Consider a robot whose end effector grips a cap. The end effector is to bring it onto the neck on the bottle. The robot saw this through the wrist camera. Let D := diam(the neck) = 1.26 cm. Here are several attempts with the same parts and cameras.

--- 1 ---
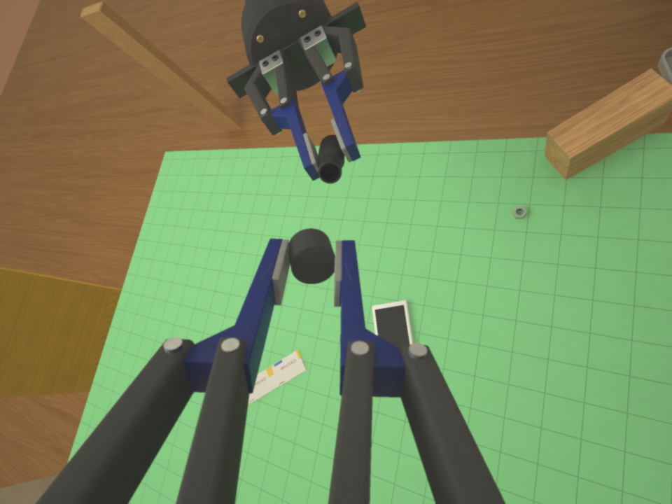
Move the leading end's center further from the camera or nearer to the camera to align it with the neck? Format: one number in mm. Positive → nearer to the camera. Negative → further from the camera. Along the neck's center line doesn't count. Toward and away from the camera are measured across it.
10.9
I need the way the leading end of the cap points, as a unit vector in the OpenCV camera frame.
[-0.19, -0.55, 0.81]
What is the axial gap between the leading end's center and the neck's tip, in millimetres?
58.0 mm

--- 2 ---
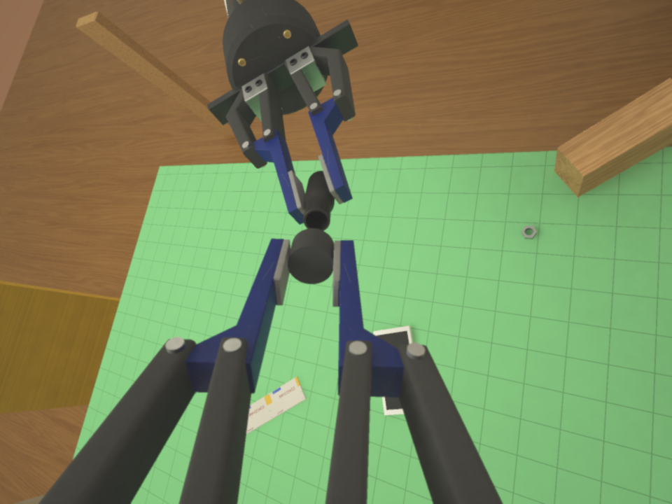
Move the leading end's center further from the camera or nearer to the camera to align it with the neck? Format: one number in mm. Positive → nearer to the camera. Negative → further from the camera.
0.0
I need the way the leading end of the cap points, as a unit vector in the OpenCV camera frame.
[0.02, -0.54, 0.84]
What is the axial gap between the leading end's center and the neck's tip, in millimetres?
22.7 mm

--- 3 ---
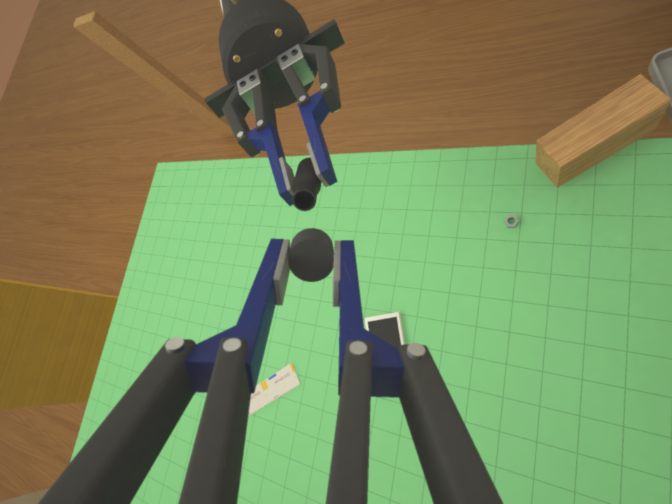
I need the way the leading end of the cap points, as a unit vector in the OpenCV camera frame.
[-0.04, -0.36, 0.93]
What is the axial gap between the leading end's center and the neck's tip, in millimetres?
45.3 mm

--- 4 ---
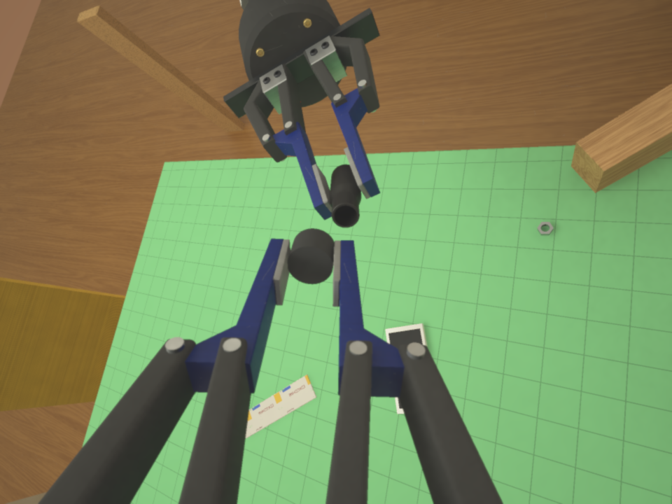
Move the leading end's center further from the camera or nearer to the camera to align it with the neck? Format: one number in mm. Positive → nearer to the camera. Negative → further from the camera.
5.8
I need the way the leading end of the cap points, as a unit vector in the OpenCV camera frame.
[0.07, -0.54, 0.84]
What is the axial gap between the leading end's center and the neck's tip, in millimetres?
18.1 mm

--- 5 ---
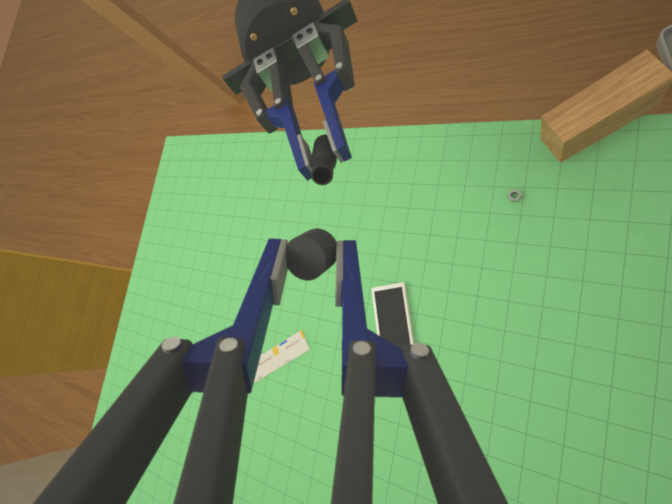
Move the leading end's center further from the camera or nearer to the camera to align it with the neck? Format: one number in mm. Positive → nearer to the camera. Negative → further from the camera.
0.3
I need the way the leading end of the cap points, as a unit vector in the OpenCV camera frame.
[0.37, -0.28, 0.89]
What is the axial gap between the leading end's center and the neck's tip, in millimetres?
69.4 mm

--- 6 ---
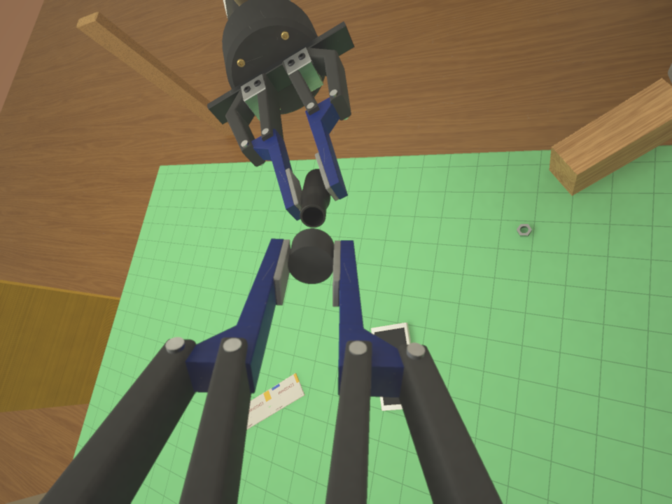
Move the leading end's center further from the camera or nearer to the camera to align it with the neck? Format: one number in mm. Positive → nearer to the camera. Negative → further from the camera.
-1.4
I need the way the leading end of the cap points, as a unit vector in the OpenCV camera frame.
[0.01, -0.54, 0.84]
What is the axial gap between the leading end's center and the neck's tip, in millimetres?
29.0 mm

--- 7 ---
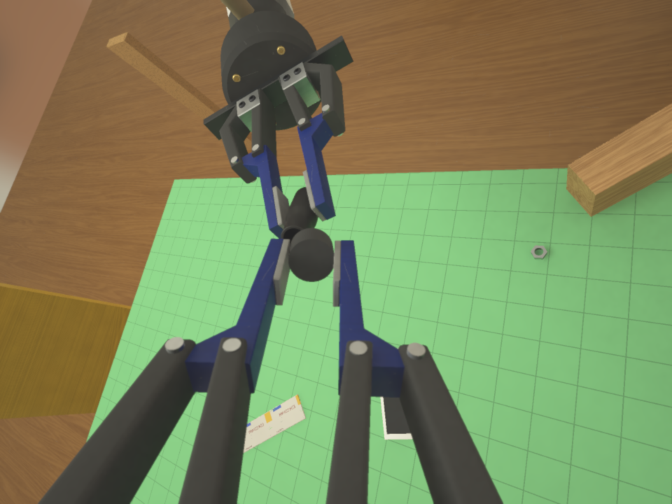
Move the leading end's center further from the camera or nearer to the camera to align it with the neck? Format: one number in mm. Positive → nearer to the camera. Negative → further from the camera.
-5.4
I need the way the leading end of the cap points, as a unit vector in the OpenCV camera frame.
[-0.06, -0.36, 0.93]
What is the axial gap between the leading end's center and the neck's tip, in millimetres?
12.7 mm

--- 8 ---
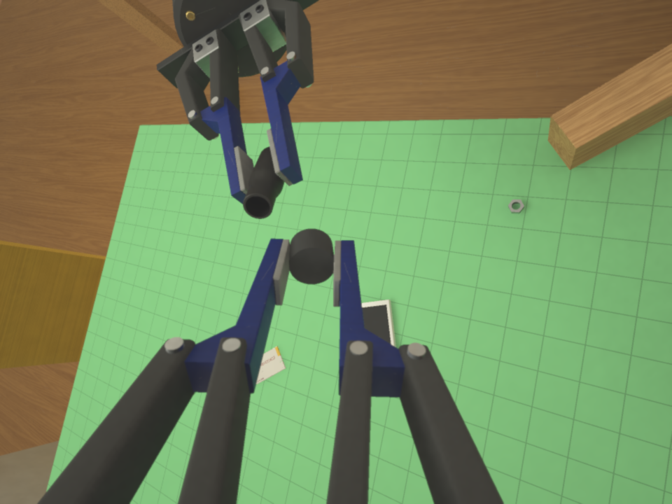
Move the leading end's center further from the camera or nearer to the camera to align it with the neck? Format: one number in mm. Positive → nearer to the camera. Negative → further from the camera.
4.9
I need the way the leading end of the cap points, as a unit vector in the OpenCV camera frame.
[-0.08, -0.57, 0.82]
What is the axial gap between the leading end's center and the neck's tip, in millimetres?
11.4 mm
